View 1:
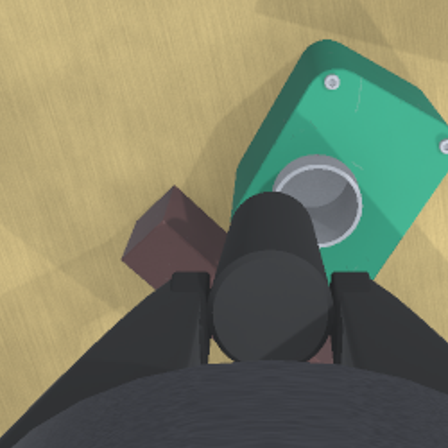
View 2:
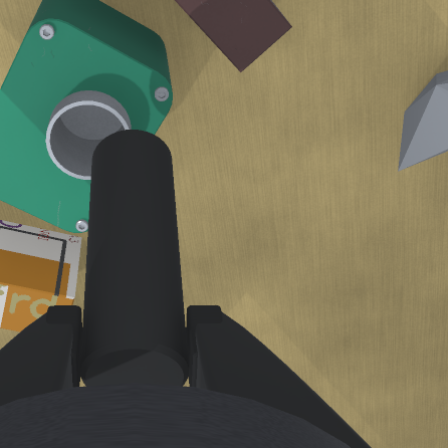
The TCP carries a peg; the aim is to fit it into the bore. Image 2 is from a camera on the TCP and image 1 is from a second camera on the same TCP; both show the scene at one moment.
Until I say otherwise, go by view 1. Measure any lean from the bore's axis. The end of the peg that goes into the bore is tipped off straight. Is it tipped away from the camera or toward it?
away
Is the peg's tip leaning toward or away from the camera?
It's leaning away from the camera.
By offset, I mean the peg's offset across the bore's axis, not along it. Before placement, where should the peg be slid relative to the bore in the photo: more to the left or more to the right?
It should be slid more to the right.
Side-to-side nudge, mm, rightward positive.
14.2 mm
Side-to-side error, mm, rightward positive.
-14.2 mm
